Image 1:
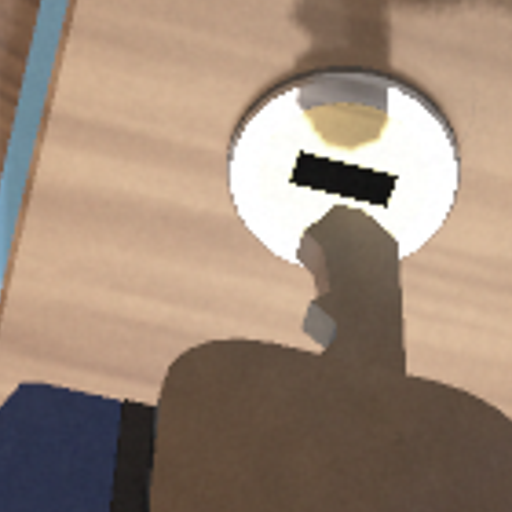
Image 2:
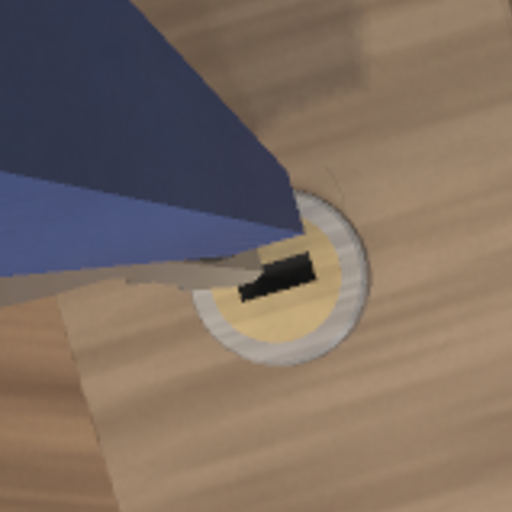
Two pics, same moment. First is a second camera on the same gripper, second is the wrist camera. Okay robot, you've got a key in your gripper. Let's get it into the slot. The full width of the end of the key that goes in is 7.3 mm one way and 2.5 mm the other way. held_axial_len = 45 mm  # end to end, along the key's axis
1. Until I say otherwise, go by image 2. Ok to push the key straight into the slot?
Yes. It's lined up and straight, so guide it straight in.
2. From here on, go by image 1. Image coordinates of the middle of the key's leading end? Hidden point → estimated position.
(345, 219)
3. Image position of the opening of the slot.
(343, 179)
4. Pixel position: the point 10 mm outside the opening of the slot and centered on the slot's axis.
(344, 251)
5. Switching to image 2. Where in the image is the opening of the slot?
(275, 277)
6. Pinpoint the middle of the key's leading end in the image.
(241, 271)
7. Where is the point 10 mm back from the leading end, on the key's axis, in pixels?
(178, 265)
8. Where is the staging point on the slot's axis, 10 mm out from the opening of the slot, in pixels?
(218, 272)
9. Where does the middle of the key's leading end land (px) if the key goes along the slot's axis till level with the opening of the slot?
(274, 274)
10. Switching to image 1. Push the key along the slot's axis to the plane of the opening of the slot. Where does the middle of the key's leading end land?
(344, 176)
